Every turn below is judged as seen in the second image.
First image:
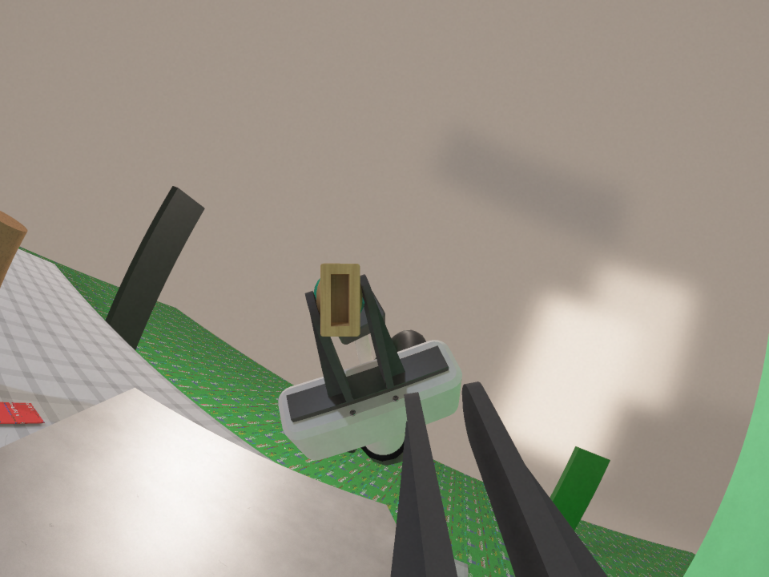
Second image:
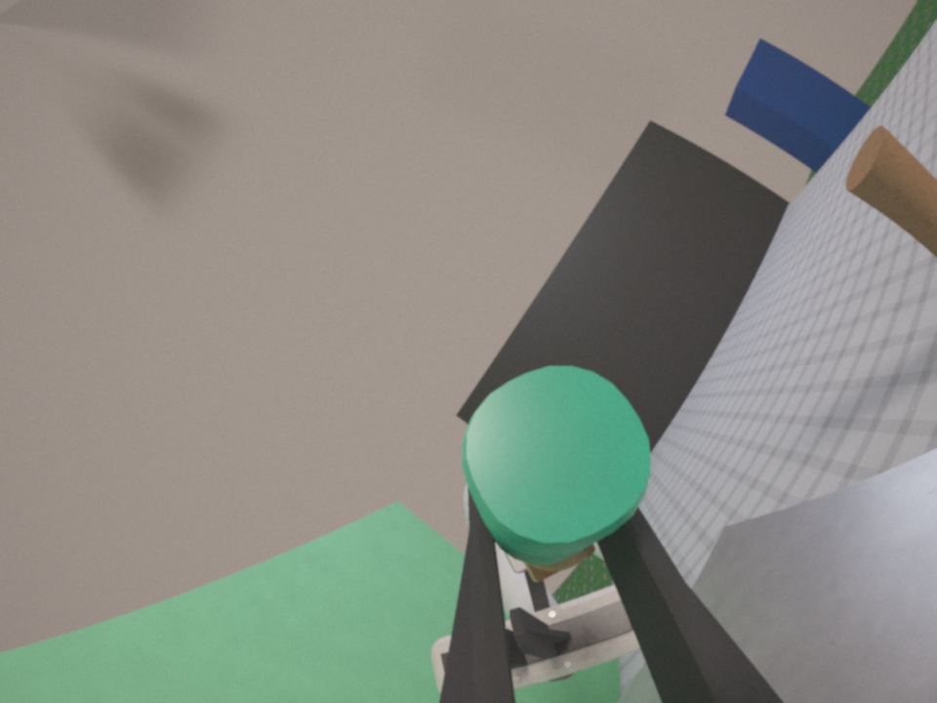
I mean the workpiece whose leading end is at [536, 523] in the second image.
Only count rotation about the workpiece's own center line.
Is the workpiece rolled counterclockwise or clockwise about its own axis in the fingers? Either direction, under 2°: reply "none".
Counterclockwise
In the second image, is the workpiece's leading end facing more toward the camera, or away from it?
Away
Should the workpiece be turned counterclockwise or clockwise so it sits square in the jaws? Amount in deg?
Clockwise, 18°
